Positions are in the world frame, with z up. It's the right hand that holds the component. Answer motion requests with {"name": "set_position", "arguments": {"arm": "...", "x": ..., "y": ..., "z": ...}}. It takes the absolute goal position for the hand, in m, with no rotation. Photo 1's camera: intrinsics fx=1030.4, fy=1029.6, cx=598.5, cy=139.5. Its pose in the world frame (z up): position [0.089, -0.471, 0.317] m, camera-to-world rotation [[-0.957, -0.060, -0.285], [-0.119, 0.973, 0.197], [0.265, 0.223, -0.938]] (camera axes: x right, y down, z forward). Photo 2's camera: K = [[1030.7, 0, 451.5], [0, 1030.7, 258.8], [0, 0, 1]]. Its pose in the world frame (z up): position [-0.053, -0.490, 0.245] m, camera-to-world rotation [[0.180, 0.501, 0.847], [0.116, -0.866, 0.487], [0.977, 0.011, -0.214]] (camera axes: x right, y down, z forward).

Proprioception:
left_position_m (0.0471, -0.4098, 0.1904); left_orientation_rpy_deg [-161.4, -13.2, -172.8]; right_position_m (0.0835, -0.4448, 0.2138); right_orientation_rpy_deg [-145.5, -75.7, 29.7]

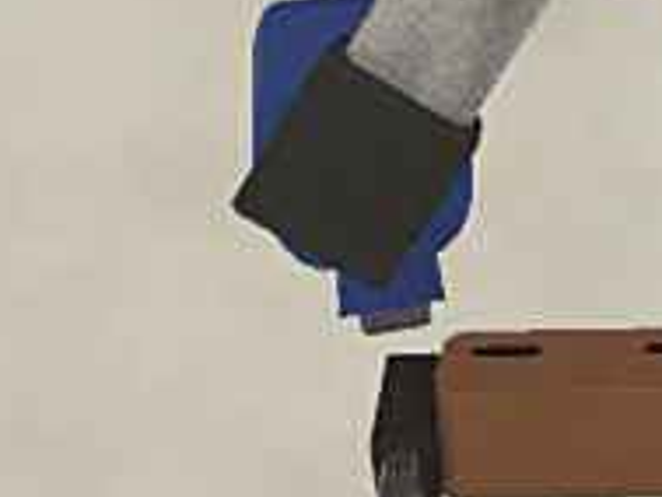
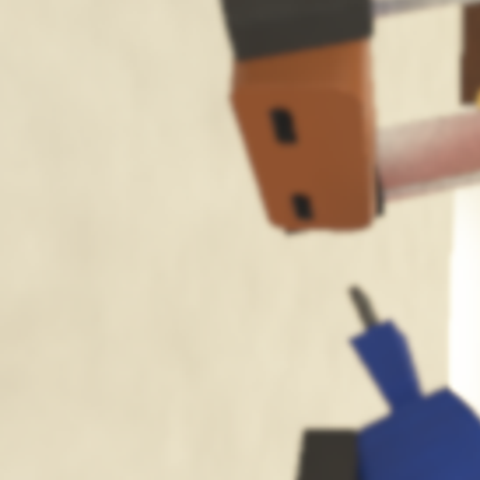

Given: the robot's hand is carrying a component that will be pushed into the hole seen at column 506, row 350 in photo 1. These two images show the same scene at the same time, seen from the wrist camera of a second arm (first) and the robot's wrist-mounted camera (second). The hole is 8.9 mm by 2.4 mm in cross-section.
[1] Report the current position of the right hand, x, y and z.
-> (0.0835, -0.4448, 0.2138)
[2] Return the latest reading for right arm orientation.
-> [-145.5, -75.7, 29.7]
